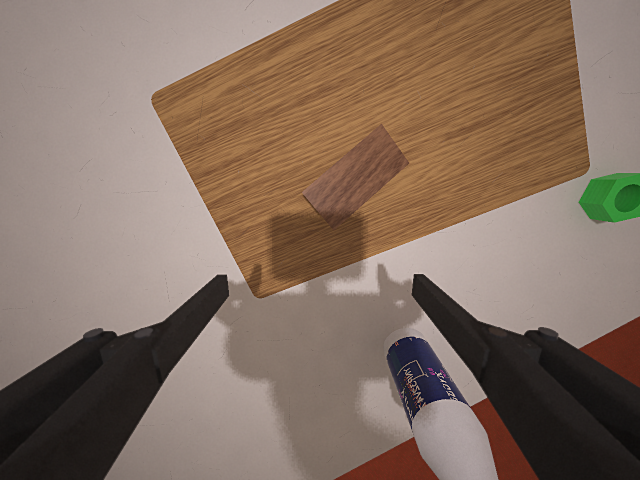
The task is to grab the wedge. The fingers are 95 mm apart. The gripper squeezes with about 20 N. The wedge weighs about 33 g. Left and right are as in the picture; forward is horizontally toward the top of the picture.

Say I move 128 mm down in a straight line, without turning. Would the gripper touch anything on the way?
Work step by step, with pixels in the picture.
Path of the gripper's tip: [320, 285] to [320, 230]
Height above the table: 118 mm to -11 mm
After 118 mm, a finger hits the table at [368, 227].
Answer: Yes
